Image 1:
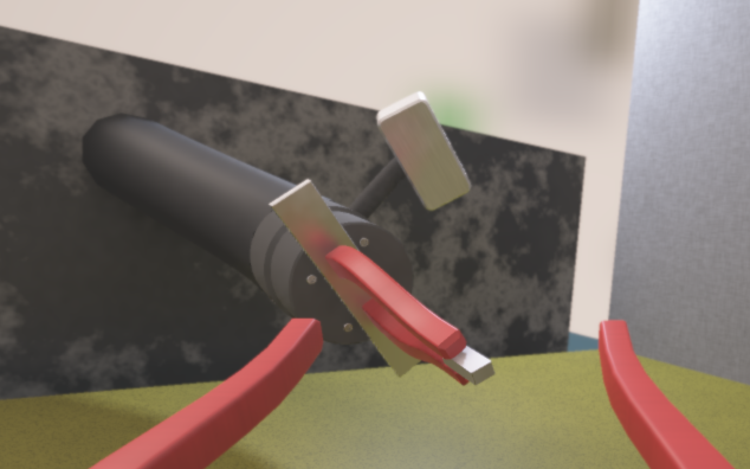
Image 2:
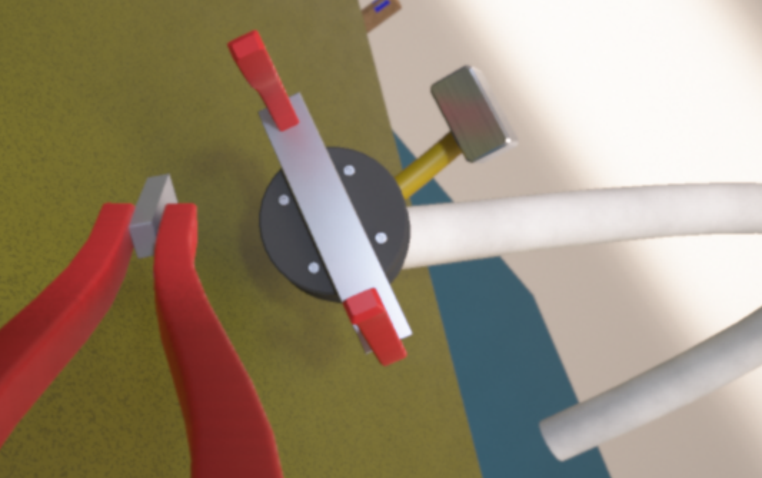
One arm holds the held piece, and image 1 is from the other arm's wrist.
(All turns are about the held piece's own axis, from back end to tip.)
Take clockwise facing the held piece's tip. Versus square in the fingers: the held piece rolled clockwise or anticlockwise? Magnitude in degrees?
13 degrees clockwise
